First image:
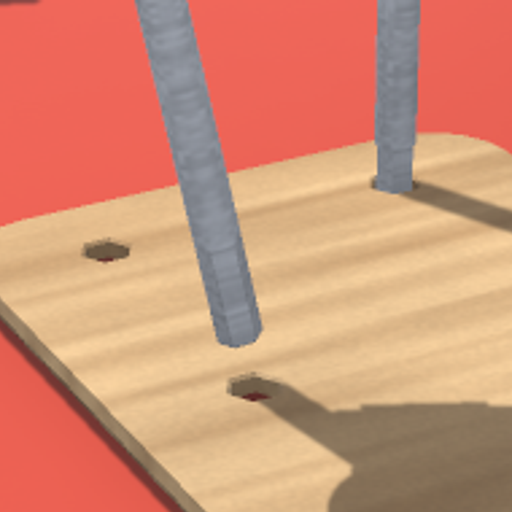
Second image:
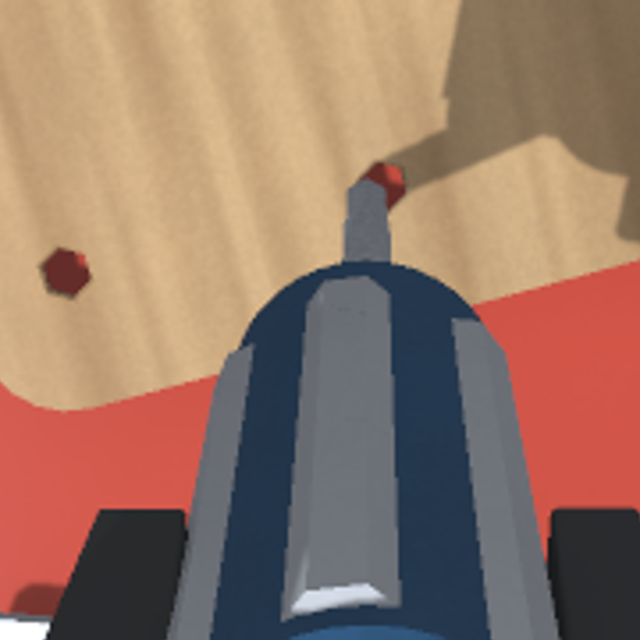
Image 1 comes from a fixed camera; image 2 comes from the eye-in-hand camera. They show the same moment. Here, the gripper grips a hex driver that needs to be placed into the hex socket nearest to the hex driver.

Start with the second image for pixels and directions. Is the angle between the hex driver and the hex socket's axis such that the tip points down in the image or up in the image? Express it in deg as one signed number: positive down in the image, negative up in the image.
-10.7

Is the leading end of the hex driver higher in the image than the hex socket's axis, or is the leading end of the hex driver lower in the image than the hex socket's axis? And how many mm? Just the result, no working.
lower, 0.8 mm

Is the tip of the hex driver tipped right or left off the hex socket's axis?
right

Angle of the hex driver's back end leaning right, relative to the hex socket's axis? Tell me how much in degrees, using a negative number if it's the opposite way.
-4.5

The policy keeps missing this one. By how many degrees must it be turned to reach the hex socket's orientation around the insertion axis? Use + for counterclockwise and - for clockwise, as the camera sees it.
13.9°

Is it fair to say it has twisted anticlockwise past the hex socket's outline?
No

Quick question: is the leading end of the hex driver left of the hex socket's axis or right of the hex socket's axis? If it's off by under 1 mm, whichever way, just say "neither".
left

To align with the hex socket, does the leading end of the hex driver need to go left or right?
right
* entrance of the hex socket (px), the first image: (254, 386)
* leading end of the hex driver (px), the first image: (241, 338)
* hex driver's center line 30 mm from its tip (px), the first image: (168, 31)
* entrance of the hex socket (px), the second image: (383, 187)
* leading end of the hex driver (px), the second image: (366, 199)
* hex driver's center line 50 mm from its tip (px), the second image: (367, 384)
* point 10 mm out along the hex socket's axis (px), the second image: (392, 196)
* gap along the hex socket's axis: 4.1 mm
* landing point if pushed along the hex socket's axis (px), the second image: (363, 195)
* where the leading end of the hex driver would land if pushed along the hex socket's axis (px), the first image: (241, 377)

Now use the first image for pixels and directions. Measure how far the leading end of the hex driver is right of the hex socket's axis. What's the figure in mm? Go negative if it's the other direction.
-1.2

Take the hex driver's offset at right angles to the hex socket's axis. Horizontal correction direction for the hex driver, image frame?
right
